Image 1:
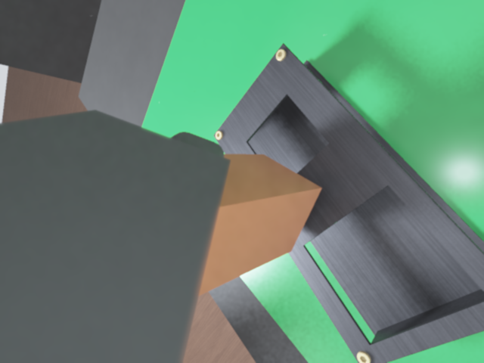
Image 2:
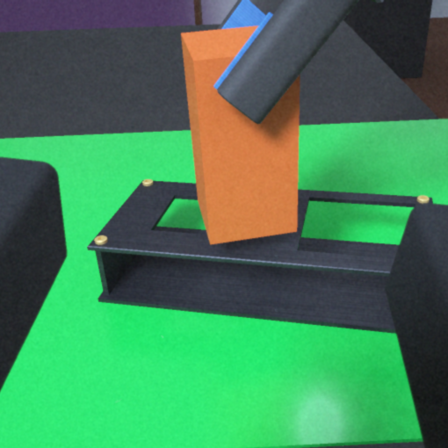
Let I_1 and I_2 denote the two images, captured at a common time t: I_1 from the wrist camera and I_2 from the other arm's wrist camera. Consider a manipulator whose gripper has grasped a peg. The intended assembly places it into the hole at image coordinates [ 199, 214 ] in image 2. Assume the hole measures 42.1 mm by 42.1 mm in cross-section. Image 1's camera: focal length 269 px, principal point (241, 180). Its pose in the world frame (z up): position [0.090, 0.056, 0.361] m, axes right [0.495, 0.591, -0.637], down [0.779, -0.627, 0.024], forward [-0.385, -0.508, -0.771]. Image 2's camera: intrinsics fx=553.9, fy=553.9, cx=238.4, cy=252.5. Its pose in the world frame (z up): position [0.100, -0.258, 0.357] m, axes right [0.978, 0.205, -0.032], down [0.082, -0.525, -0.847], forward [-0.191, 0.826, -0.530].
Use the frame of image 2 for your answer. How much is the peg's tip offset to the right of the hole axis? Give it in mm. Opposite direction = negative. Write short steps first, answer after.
Tip at (244, 215), hole at (199, 214)
Gap along the axis ≈ 12.4 mm
Pushed straight in, it lands at (245, 236)
Its miss has a component of 44.5 px to the right
Scale that way ≈ 1.89 px/mm
Offset = 44.5 / 1.89 = 23.5 mm
Answer: 23.5

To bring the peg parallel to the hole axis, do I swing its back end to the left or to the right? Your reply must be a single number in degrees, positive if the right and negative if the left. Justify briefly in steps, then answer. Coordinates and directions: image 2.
Tip at (244, 215)
50 mm back along its center line: (240, 119)
If it were straight, that would be at (242, 117)
The difference has a component of 1.8 px to the left
At about 2.23 px/mm, that's 1.8 / 2.23 = 0.8 mm
Its back end leans asin(0.8 / 50) = 1° that way, so its tip points to the right
Answer: 1

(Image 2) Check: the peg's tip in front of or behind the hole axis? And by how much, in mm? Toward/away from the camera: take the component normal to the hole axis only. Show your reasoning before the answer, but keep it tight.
Image 2: tip at (244, 215), hole at (199, 214)
Image 1: tip at (277, 201), hole at (283, 142)
Let g be the gap along the axis, d the offset away from image 2's camera, and s the offset to the right in image 2
s ≈ 23.6 mm
In image 2 it looks -2.2 mm out along the axis: 0.88 g + 0.47 d - 0.02 s = -2.2
In image 1 it looks 34.3 mm across the axis (down is positive): -0.92 d + 0.39 s = 34.3
Solving: g = 12.6 mm, d = -27.3 mm
Answer: In front, 27.3 mm

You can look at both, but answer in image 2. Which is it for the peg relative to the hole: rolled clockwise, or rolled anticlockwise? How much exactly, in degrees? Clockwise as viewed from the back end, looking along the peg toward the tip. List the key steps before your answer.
Across its tip, its midline runs from (203, 221) to (285, 209)
Matched to the hole, that would run from (204, 212) to (286, 218)
So it's rolled about 23° anticlockwise
Answer: Anticlockwise, 23°

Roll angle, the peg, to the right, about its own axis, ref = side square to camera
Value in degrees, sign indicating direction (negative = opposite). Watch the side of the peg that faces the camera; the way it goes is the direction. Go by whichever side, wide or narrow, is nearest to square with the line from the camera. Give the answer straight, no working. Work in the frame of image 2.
10

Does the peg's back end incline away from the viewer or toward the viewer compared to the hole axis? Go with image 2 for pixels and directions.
Toward

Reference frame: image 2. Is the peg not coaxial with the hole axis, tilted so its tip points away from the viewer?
Yes
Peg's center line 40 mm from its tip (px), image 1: (228, 211)
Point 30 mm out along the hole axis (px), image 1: (254, 137)
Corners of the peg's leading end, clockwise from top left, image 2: (197, 200), (275, 189), (297, 231), (210, 244)
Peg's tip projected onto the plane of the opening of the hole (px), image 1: (287, 199)
